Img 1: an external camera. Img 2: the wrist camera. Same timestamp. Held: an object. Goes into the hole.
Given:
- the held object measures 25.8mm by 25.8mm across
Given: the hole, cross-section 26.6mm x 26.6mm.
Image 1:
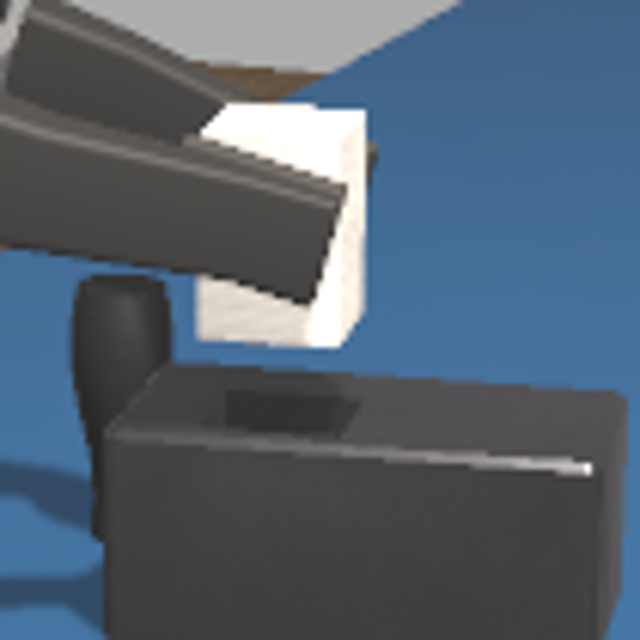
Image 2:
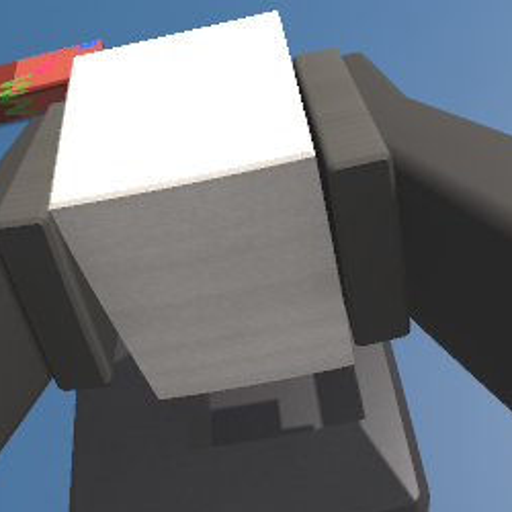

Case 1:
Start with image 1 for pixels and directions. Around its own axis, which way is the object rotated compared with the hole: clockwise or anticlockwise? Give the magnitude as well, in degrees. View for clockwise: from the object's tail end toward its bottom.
0 degrees

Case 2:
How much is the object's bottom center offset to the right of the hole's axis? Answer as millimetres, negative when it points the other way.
-0.4

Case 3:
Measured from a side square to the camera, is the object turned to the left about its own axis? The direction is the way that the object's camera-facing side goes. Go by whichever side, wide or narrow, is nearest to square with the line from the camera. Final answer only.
Yes
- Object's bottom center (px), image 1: [281, 327]
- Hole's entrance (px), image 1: [282, 413]
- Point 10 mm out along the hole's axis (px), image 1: [283, 361]
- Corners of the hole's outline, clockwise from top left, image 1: [226, 389], [365, 399], [340, 437], [196, 427]
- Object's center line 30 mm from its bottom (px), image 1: [284, 169]
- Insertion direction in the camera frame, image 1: [-0.05, 0.96, 0.28]
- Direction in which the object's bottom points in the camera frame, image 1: [-0.05, 0.96, 0.28]
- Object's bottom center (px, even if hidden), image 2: [247, 308]
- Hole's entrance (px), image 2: [266, 363]
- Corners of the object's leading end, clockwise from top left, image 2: [161, 259], [320, 226], [350, 363], [163, 397]
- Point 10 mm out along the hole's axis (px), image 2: [254, 331]
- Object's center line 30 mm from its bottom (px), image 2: [195, 160]
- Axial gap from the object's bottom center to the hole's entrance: 16.5 mm
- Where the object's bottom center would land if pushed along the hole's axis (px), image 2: [267, 365]
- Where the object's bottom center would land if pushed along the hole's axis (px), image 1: [280, 413]
